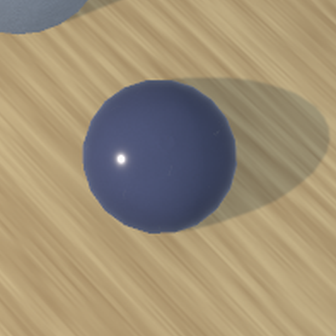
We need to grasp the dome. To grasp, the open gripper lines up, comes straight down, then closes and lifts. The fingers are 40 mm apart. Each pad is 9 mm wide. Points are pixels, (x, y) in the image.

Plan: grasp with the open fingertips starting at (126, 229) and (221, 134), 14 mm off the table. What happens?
A finger hits the dome on the way in.
